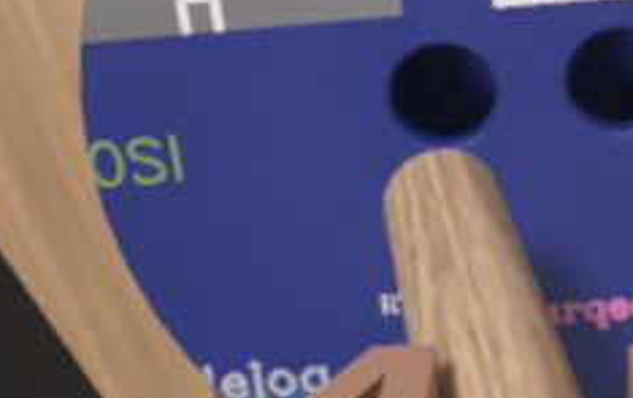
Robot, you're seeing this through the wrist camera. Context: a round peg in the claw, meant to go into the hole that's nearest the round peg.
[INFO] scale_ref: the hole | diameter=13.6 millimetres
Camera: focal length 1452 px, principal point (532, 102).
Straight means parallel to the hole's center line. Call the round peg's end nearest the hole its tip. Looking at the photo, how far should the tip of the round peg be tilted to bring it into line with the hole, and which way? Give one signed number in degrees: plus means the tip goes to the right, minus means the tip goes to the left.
10°
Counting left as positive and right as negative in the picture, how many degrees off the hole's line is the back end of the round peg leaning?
-10°
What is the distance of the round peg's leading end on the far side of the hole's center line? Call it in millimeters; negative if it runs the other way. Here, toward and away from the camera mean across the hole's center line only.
+2.3
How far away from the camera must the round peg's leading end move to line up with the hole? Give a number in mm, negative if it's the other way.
-2.3
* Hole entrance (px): (442, 97)
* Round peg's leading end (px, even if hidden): (441, 200)
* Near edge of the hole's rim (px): (450, 47)
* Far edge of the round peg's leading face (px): (434, 243)
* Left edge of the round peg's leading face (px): (394, 195)
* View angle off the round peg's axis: 24°
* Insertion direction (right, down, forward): [0.00, -0.32, 0.95]
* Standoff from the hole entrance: 27.7 mm
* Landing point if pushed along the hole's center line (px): (454, 116)
